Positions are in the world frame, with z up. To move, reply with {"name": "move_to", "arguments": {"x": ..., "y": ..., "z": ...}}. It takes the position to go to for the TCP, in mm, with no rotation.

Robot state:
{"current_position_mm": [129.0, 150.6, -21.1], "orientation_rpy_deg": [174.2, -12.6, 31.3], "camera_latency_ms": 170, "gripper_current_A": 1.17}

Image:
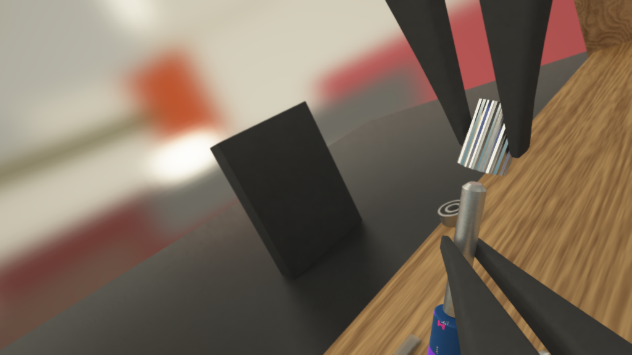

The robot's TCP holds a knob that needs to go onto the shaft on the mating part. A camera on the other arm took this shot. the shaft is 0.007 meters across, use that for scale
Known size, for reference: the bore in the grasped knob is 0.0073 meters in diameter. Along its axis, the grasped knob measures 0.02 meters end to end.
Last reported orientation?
[174.2, -12.6, 31.3]
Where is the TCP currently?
[129.0, 150.6, -21.1]
